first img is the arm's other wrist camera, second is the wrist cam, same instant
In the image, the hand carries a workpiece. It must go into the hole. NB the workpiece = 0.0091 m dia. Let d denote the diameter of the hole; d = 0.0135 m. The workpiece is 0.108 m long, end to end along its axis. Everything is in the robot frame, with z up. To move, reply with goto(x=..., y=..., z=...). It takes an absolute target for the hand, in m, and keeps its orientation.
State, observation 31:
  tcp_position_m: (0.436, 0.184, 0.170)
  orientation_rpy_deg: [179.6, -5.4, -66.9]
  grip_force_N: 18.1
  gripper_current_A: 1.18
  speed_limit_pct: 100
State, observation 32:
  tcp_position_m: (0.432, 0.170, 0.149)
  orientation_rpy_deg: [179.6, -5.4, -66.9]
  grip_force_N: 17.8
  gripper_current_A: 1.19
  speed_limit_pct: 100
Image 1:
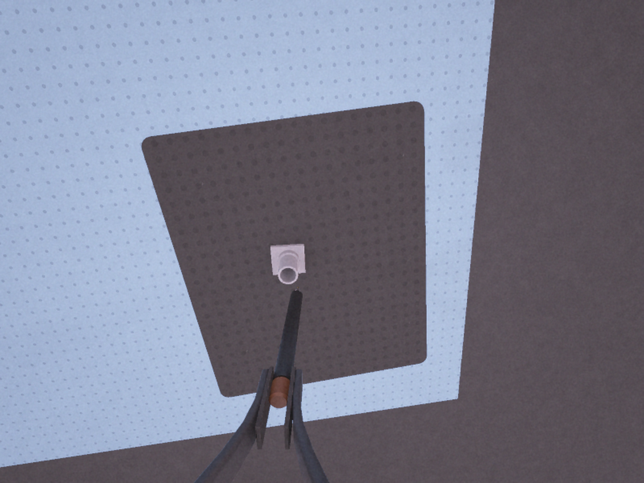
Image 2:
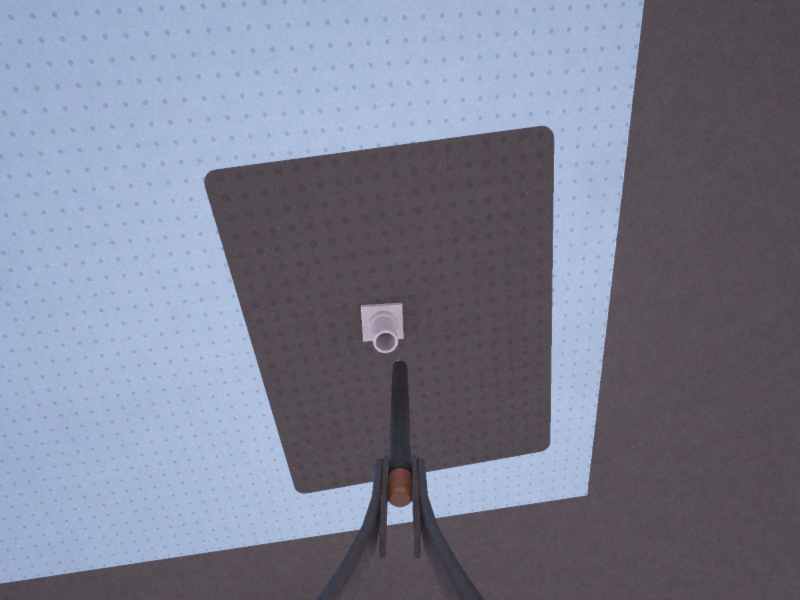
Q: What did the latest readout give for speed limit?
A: 100%
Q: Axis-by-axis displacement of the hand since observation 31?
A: (-0.004, -0.014, -0.021)
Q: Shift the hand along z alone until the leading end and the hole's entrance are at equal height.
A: goto(x=0.432, y=0.170, z=0.131)
